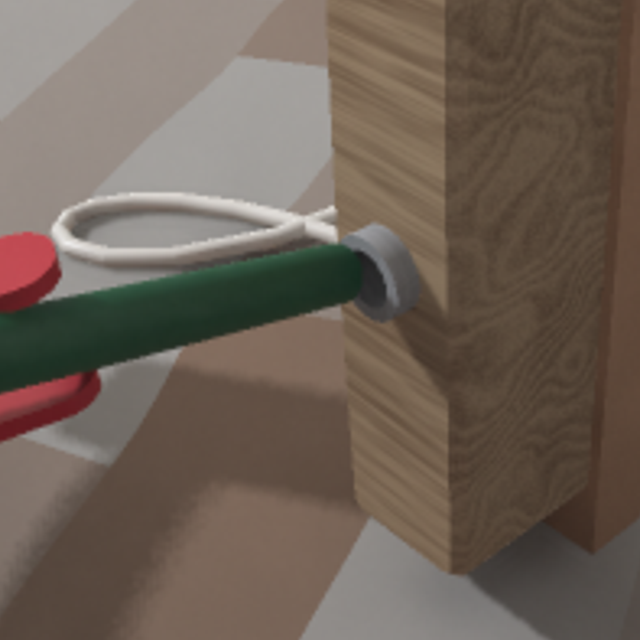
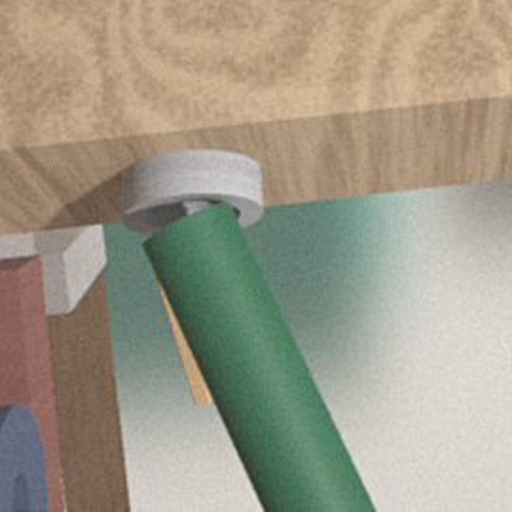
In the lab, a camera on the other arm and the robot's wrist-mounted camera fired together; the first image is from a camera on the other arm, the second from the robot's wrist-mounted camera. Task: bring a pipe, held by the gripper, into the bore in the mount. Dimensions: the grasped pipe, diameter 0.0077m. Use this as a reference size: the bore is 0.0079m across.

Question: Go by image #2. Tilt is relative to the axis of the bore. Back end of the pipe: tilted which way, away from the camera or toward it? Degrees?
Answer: Away from the camera, 8°
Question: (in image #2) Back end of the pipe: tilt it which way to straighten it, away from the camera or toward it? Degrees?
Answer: Toward the camera, 8°
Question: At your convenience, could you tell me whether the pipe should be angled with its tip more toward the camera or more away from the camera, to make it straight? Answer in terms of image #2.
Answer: Away
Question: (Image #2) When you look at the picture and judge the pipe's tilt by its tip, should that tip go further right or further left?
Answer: The tip should go further right.
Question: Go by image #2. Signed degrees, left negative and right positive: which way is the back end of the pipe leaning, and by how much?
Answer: +23°
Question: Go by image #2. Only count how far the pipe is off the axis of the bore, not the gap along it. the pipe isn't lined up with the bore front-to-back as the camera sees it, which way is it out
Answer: forward, toward the camera
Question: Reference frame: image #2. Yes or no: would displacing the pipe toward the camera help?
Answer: No
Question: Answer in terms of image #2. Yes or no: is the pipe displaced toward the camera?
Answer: Yes
